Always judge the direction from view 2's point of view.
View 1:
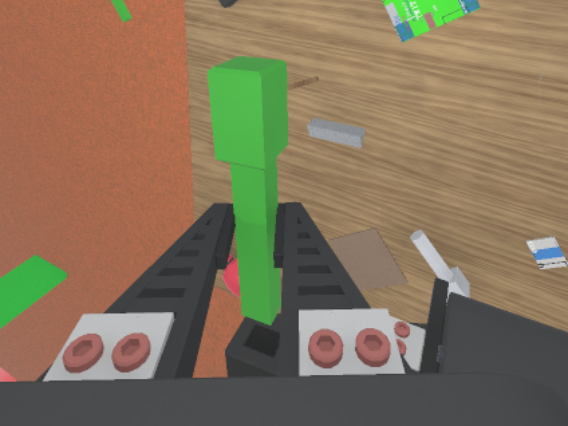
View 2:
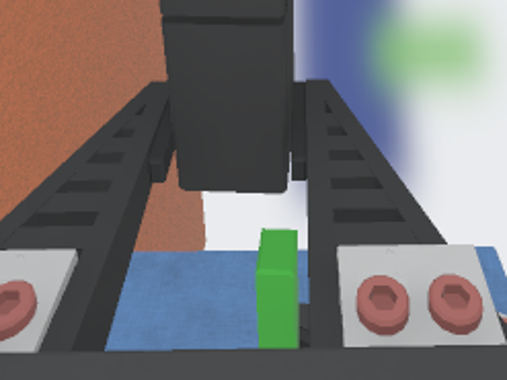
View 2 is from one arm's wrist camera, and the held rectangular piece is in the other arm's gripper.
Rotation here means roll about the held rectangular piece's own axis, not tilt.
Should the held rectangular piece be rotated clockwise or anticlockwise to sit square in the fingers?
clockwise
